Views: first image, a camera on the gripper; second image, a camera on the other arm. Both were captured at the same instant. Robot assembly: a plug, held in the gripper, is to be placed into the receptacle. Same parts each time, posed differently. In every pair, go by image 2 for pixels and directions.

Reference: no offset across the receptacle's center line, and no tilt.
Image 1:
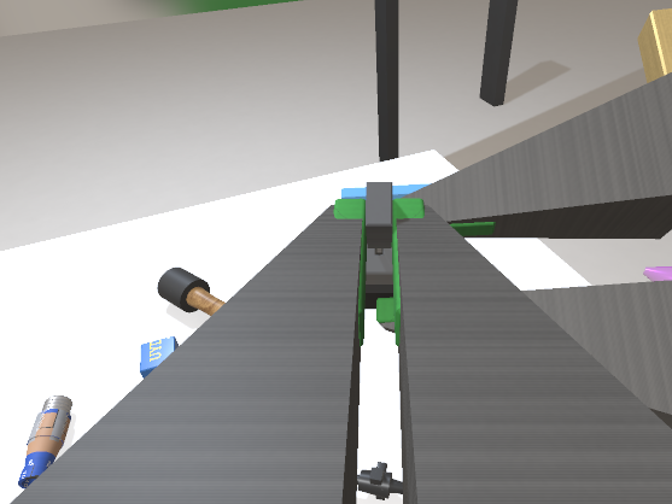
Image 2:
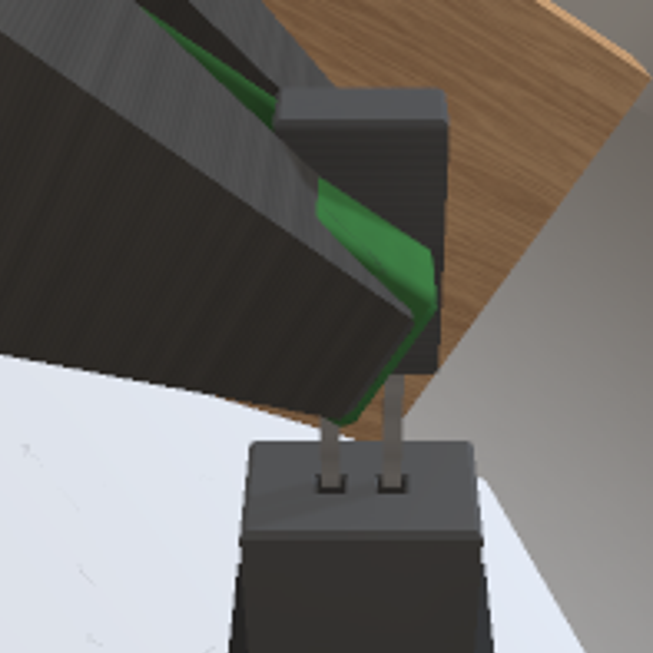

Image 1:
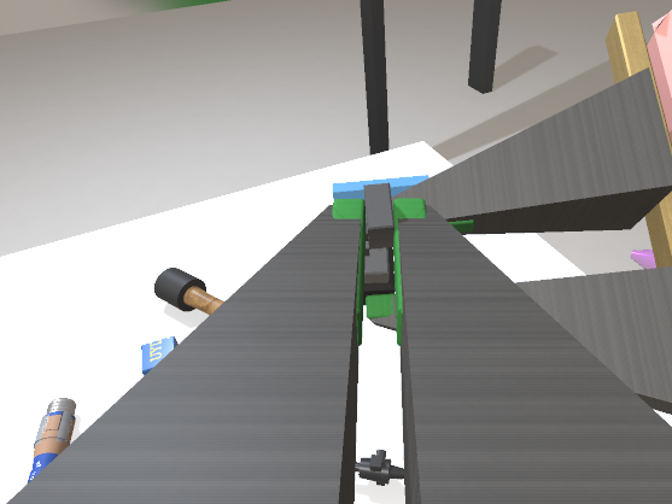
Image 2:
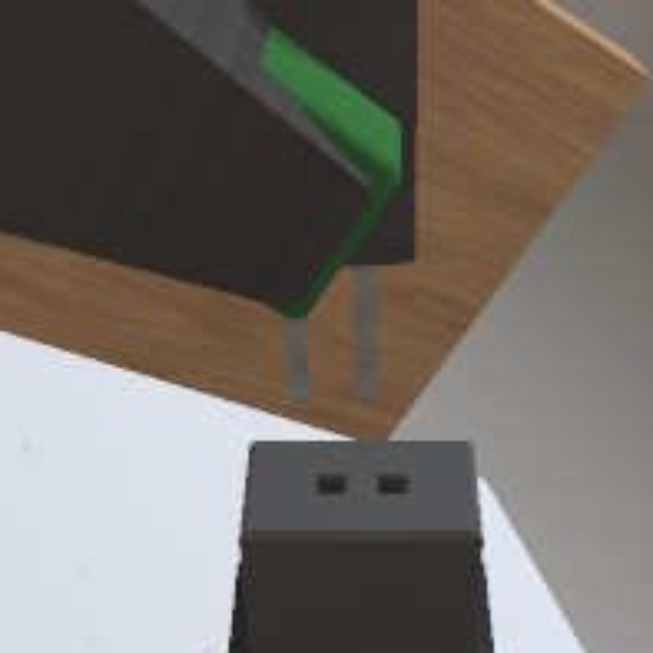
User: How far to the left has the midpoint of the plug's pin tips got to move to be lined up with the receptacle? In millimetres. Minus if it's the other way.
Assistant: -1.4
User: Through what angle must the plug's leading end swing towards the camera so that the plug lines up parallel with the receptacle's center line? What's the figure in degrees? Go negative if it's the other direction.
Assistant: 0
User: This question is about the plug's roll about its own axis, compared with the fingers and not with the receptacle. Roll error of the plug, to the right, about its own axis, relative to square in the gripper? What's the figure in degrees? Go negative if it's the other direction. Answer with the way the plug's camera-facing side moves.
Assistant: 6
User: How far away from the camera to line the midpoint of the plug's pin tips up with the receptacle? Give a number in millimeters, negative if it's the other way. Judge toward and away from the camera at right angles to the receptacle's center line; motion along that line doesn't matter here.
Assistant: 2.9
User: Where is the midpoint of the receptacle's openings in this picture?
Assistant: (361, 483)
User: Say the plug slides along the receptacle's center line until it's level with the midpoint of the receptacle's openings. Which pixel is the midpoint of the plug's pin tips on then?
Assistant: (336, 513)
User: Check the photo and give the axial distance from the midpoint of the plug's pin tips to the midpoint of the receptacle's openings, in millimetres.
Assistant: 7.1 mm

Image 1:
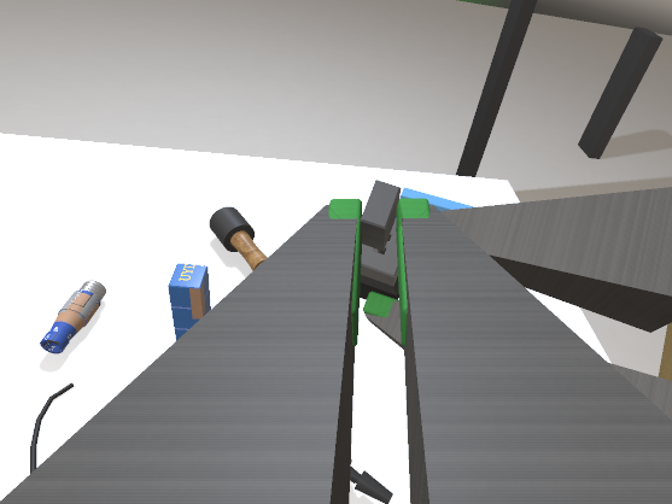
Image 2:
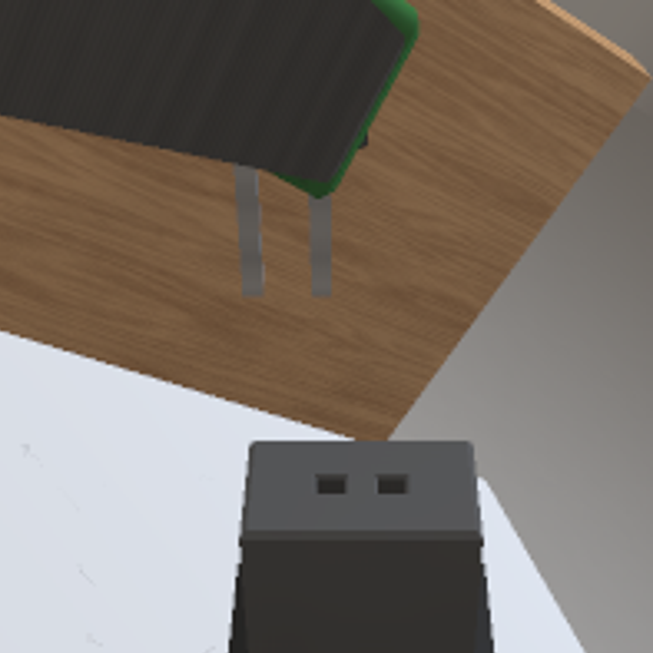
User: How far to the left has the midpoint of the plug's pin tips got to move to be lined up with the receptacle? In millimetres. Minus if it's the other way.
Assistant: -3.8
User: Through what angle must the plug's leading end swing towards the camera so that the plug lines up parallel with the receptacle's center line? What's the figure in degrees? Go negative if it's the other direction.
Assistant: 1
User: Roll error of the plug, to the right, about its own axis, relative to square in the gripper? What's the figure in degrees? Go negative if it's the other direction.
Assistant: -19
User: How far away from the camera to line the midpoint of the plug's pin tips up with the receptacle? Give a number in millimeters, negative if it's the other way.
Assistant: -0.2
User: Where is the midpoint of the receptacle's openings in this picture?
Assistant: (361, 483)
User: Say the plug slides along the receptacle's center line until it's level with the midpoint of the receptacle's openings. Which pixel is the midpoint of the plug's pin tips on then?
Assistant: (295, 482)
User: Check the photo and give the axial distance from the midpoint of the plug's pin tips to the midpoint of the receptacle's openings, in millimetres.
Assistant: 11.3 mm
